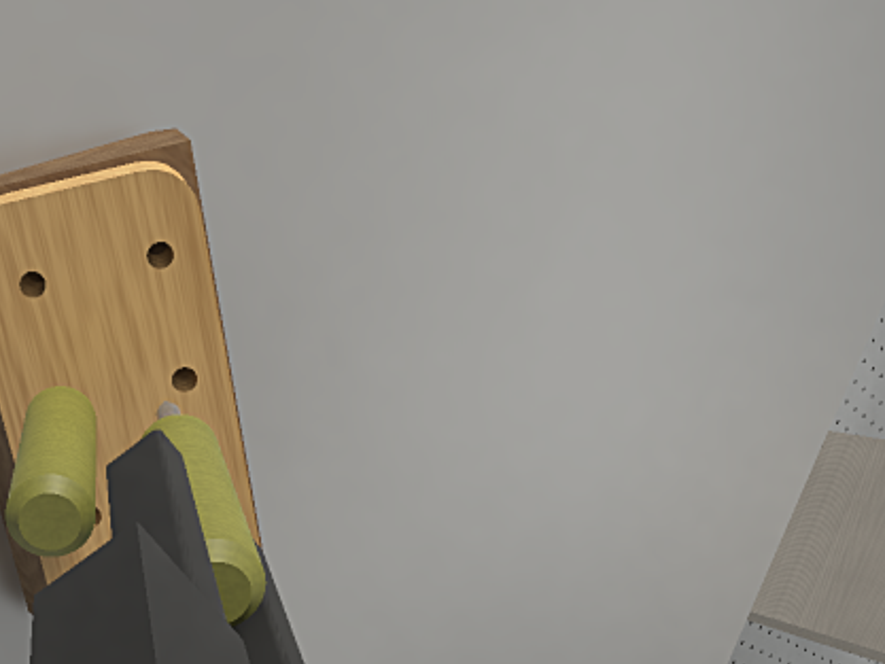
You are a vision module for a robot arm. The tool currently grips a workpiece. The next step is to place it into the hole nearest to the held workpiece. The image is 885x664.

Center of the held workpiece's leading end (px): (165, 402)
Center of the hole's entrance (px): (184, 379)
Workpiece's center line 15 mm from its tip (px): (172, 432)
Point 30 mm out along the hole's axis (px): (198, 432)
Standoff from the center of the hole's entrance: 7.3 mm
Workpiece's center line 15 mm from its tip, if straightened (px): (170, 429)
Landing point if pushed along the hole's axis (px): (162, 390)
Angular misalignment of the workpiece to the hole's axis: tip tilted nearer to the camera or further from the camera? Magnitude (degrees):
2.2 degrees nearer
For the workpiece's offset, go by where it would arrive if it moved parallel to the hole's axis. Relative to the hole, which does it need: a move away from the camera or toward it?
toward
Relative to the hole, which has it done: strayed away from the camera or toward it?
away
